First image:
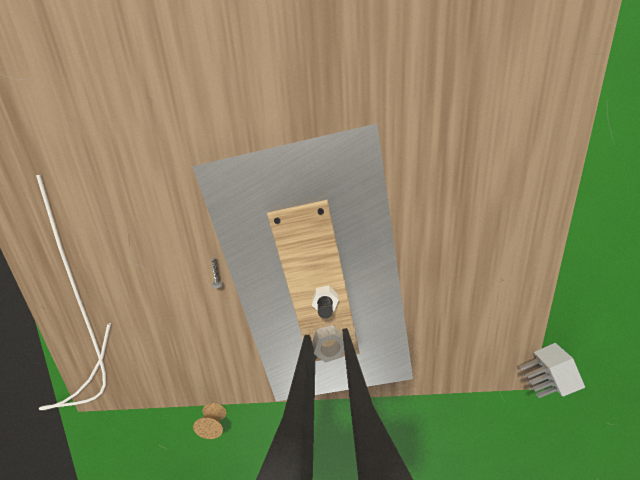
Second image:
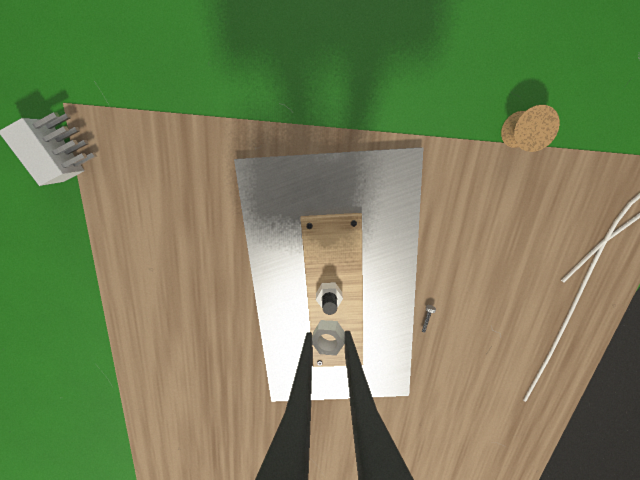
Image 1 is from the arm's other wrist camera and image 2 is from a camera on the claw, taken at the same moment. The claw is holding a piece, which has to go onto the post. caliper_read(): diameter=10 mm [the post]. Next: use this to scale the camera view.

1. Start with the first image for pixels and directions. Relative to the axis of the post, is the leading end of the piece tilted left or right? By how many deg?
Left, 10 degrees
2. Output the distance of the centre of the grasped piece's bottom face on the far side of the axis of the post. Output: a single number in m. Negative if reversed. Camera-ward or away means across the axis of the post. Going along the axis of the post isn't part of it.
0.0006
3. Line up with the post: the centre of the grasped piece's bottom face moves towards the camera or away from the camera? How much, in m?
Towards, 0.0006 m
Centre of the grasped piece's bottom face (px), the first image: (327, 338)
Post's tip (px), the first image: (325, 312)
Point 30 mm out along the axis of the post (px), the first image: (325, 344)
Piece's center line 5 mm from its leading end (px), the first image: (329, 344)
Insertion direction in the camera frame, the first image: [0.00, -0.34, 0.94]
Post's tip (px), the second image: (329, 308)
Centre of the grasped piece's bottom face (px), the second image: (329, 332)
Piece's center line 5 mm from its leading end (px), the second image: (328, 338)
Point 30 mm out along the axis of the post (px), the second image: (331, 340)
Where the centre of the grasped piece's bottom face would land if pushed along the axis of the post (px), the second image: (328, 307)
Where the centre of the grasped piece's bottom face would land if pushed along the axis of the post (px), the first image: (326, 313)
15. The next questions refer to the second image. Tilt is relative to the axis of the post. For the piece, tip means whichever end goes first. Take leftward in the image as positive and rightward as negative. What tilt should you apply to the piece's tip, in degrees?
10°
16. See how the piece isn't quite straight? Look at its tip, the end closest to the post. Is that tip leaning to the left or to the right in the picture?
Right
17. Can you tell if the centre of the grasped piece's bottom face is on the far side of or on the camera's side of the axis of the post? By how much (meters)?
Camera's side, 0.0007 m
